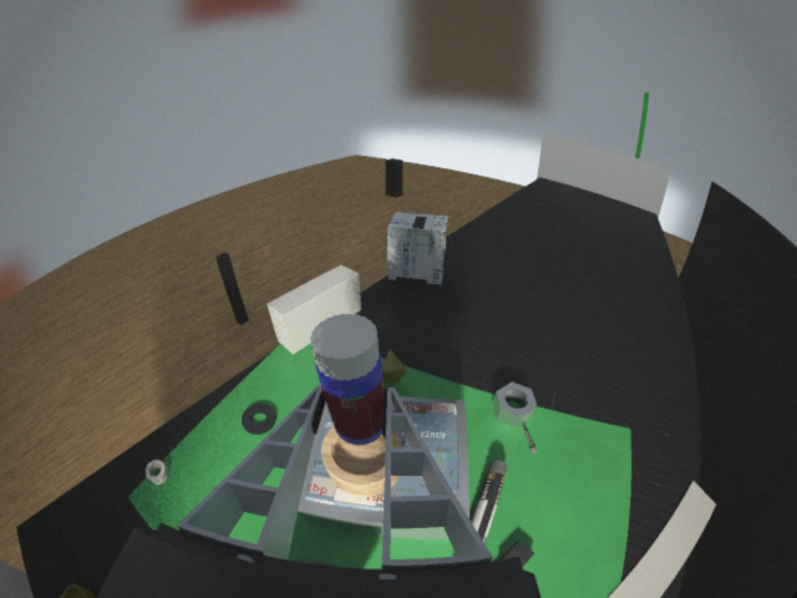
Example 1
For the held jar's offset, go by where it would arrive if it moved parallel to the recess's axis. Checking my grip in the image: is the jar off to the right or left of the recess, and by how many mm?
Right, 1.7 mm
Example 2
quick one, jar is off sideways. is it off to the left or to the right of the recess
to the right
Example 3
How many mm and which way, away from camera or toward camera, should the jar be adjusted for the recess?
6.9 mm away from the camera.
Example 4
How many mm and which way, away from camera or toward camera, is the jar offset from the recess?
6.9 mm toward the camera.
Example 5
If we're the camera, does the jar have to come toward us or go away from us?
away from us
